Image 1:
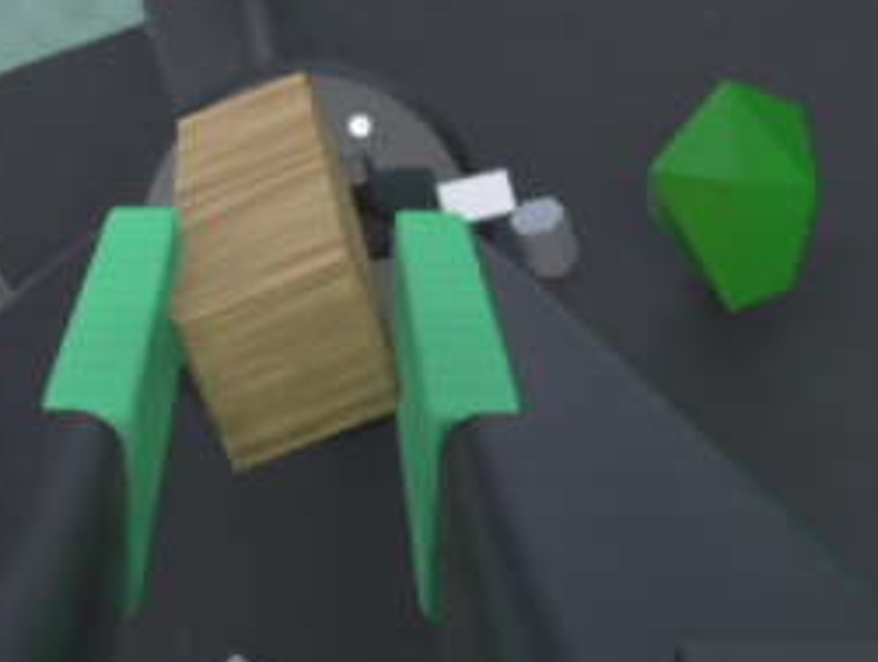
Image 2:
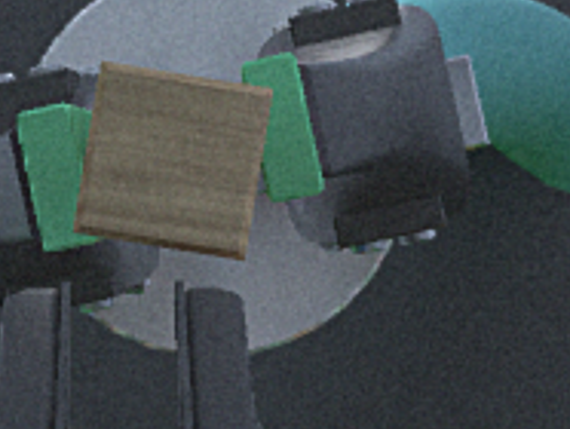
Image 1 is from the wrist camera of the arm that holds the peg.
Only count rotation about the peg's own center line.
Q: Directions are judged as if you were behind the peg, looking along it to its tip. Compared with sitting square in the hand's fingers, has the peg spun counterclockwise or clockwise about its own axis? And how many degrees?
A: counterclockwise, 21.8°
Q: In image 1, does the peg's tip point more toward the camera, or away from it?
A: away
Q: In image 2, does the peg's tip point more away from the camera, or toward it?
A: toward
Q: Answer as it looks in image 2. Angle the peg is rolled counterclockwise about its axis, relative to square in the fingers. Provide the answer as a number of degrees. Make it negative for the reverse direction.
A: -21.8
